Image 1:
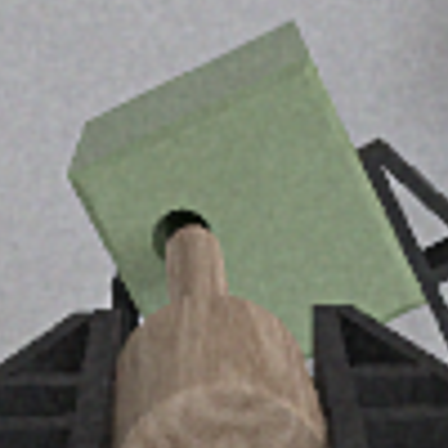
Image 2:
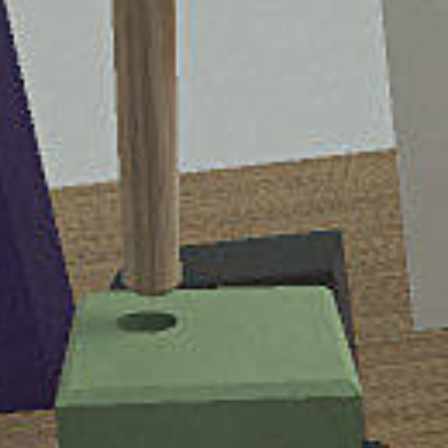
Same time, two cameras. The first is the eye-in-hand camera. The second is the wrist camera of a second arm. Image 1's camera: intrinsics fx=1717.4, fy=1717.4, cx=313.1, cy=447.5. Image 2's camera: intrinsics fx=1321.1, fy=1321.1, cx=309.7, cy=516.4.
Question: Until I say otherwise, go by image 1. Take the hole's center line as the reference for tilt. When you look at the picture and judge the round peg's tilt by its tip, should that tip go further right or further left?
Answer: The tip should go further right.
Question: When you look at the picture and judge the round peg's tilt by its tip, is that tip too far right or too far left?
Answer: The tip is too far left.
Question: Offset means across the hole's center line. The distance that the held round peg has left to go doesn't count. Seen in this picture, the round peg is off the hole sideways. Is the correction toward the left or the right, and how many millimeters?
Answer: Toward the left, 1 mm
